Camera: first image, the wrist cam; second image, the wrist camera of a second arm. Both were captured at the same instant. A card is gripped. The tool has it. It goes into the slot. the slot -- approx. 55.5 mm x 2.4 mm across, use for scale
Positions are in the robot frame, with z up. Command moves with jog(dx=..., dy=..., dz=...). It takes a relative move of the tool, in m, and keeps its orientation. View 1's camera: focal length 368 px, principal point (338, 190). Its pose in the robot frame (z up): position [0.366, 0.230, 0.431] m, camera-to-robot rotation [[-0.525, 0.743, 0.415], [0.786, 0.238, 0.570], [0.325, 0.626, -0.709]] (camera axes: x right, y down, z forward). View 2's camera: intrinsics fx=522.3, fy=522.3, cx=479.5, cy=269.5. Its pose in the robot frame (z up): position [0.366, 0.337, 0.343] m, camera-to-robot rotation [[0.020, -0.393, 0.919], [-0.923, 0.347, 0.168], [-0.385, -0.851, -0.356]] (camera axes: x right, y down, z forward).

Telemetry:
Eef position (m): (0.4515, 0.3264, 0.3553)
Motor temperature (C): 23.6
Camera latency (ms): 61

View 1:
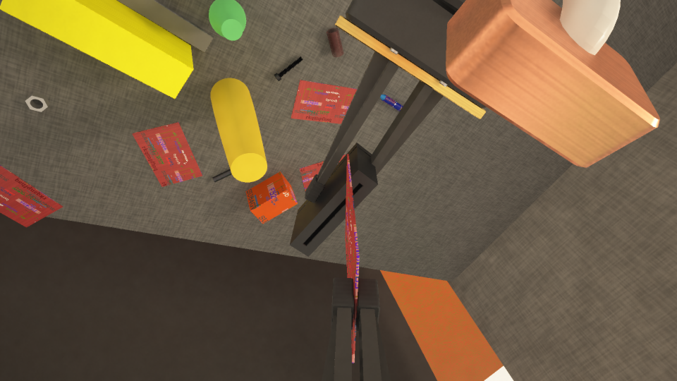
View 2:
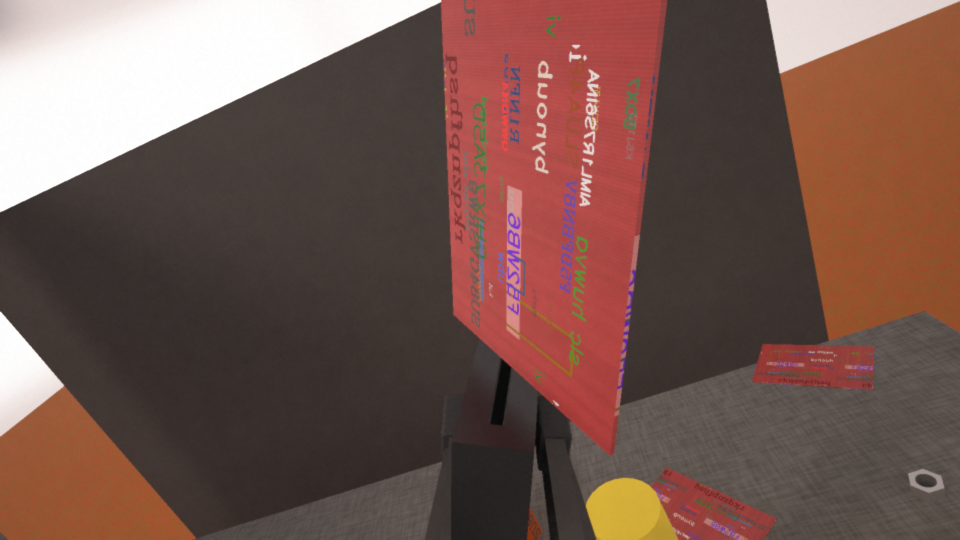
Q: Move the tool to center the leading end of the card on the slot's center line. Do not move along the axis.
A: jog(dx=0.0186, dy=0.0008, dz=0.0003)
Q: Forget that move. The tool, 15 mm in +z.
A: jog(dx=0.0000, dy=0.0000, dz=0.0150)
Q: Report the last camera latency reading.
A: 61 ms
